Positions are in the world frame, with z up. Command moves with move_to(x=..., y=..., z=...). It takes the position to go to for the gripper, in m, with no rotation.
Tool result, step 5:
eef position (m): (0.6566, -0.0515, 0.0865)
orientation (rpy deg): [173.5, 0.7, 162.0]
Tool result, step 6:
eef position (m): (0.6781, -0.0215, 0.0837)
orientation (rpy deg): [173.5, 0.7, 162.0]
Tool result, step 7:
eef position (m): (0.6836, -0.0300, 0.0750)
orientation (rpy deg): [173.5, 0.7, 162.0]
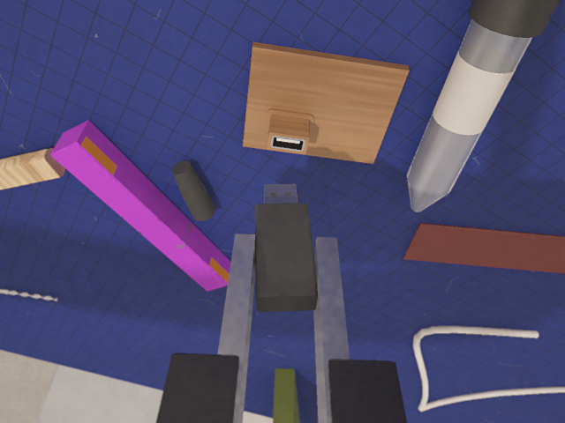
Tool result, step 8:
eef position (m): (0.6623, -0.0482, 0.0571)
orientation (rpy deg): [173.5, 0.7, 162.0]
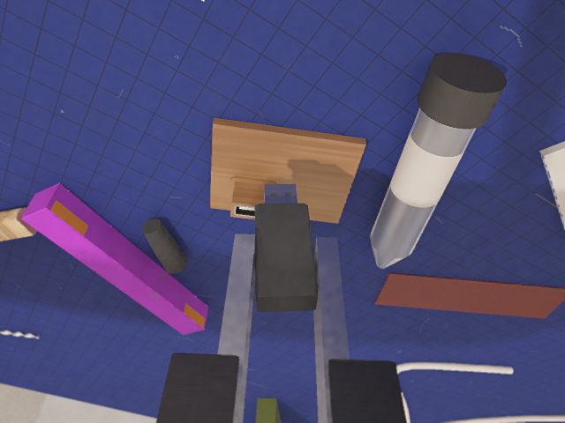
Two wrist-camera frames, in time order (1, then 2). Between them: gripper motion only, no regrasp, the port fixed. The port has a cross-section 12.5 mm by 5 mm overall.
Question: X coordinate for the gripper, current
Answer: 0.6623

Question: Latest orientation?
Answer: [173.5, 0.7, 162.0]

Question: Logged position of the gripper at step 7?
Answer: (0.6836, -0.0300, 0.0750)
